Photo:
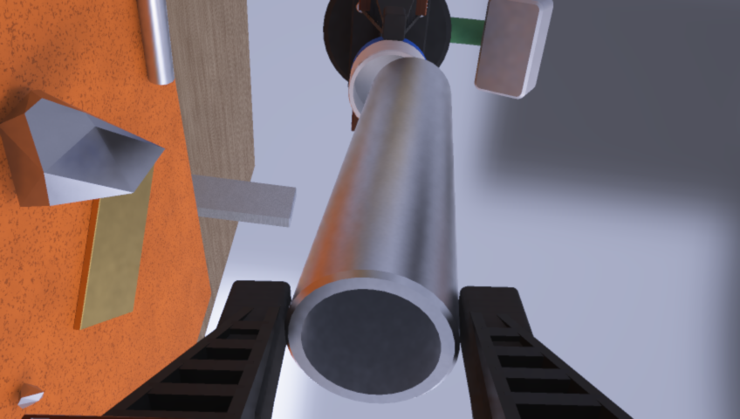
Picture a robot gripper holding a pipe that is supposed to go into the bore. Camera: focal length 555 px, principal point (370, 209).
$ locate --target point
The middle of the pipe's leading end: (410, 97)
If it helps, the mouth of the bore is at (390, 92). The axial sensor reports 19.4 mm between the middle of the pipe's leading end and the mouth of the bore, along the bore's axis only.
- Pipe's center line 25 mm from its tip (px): (405, 125)
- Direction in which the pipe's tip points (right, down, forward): [0.12, -0.50, 0.86]
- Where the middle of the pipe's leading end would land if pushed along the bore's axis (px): (407, 80)
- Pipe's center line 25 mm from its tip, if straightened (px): (414, 124)
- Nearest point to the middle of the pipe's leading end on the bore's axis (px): (391, 110)

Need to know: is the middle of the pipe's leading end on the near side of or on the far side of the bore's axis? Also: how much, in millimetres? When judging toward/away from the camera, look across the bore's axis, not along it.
4 mm to the near side

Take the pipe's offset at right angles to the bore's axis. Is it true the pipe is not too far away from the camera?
Yes
